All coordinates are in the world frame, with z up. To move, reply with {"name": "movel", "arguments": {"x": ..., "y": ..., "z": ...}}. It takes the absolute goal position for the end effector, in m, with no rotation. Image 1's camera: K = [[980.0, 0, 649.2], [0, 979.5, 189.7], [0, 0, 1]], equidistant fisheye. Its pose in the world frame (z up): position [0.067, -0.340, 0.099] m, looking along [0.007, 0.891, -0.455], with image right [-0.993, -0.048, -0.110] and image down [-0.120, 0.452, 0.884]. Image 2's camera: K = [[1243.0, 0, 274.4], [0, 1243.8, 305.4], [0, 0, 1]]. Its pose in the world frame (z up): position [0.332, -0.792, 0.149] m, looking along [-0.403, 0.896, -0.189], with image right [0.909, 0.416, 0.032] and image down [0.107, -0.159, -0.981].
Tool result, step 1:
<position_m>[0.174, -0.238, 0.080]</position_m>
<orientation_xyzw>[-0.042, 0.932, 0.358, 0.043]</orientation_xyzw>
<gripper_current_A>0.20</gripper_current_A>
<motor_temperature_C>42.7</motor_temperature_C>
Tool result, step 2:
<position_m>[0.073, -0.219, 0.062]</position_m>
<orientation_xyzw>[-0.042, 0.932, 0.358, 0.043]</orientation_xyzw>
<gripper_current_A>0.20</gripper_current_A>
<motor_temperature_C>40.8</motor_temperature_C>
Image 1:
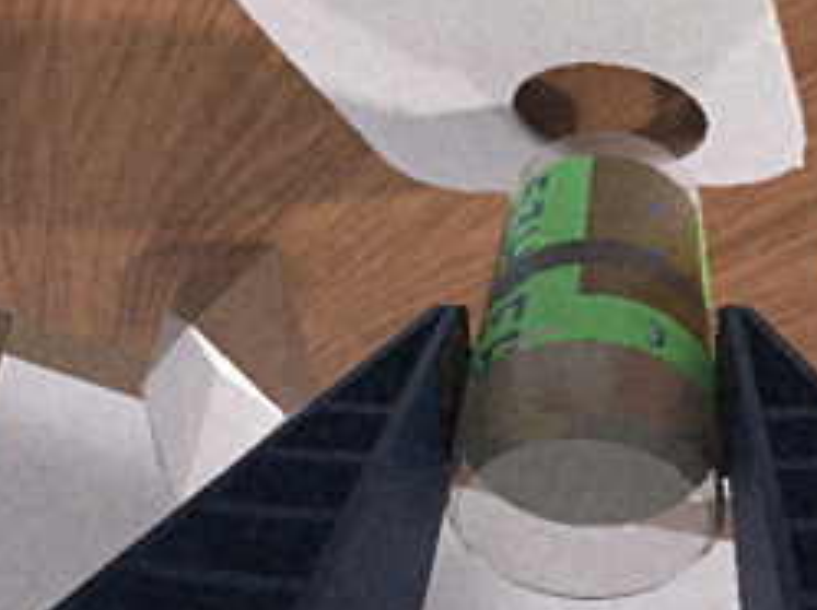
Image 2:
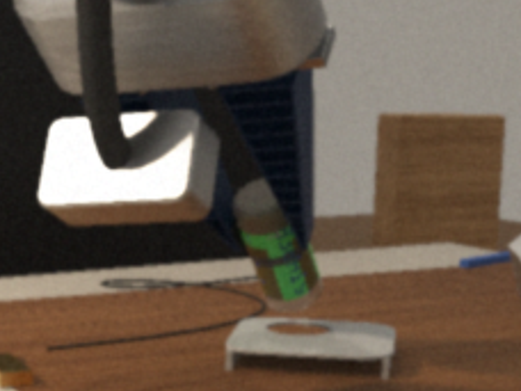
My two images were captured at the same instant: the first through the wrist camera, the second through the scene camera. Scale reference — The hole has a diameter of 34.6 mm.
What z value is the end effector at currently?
0.062 m

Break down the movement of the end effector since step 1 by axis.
[-0.101, 0.019, -0.018]

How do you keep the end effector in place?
{"name": "movel", "arguments": {"x": 0.073, "y": -0.219, "z": 0.062}}

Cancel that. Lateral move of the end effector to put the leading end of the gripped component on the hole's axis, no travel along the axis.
{"name": "movel", "arguments": {"x": 0.075, "y": -0.218, "z": 0.062}}
